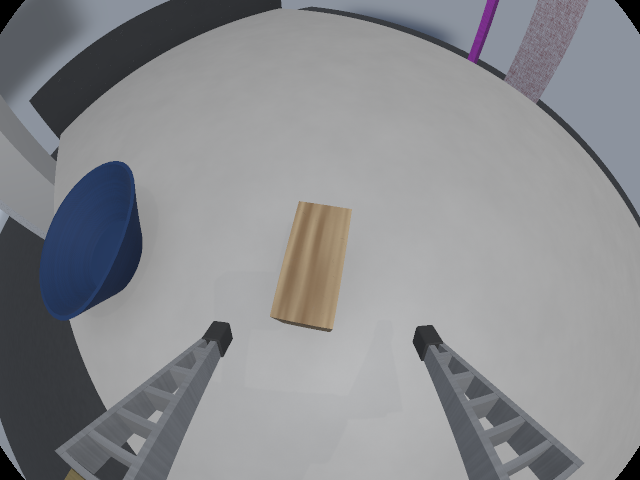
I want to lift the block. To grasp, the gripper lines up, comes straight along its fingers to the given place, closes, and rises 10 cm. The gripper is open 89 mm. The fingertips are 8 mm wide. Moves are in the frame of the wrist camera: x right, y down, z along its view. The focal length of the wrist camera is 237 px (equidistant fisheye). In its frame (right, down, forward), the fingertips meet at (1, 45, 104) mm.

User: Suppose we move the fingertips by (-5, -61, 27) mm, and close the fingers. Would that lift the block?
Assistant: Yes

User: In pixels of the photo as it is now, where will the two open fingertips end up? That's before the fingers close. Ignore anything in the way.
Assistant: (237, 211) and (391, 213)

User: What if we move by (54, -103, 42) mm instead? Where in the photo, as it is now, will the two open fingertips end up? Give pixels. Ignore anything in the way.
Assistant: (337, 150) and (458, 161)

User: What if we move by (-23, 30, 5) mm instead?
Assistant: (203, 370) and (362, 383)

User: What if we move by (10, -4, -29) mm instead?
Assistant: (228, 352) and (463, 349)
